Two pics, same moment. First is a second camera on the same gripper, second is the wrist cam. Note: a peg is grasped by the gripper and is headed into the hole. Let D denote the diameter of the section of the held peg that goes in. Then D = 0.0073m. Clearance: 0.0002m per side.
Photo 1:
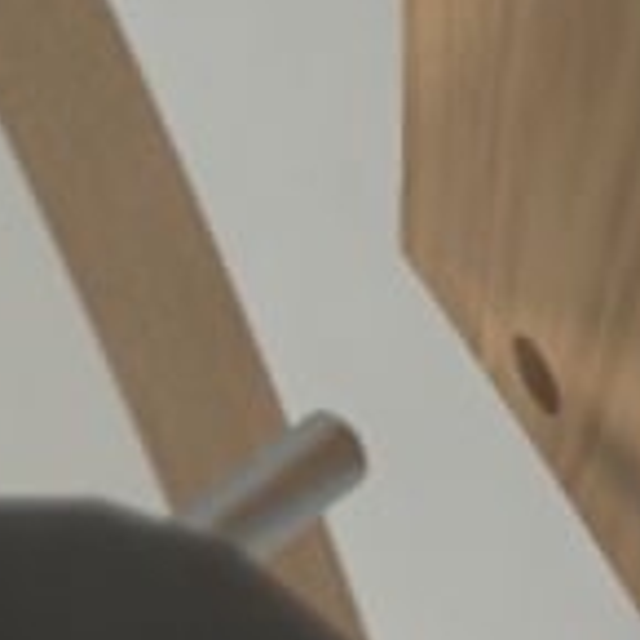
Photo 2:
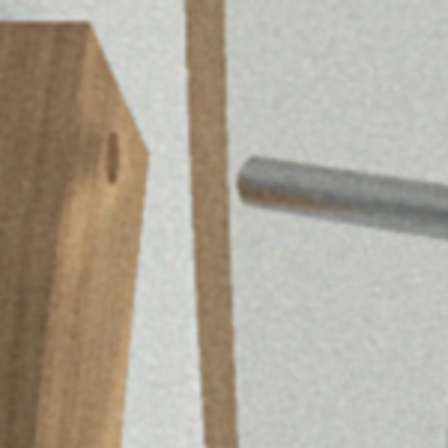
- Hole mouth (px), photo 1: (536, 375)
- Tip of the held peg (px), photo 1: (343, 443)
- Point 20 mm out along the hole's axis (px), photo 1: (342, 476)
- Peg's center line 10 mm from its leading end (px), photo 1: (261, 504)
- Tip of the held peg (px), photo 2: (245, 180)
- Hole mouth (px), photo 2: (113, 159)
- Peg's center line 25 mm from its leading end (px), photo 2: (415, 207)
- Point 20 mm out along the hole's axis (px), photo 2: (253, 163)
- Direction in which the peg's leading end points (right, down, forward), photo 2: [-0.93, -0.13, 0.35]
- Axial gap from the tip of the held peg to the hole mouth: 18.8 mm
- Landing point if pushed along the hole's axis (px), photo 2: (114, 176)
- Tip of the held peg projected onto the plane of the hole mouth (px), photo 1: (527, 348)
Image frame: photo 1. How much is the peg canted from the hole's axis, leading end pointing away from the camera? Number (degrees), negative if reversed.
19
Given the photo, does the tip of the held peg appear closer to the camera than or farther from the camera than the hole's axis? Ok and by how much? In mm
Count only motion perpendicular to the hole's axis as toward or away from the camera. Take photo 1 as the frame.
Closer, 1.0 mm
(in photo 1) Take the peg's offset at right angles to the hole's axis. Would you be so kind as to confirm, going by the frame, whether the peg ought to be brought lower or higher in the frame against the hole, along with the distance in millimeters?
Lower, 2.4 mm
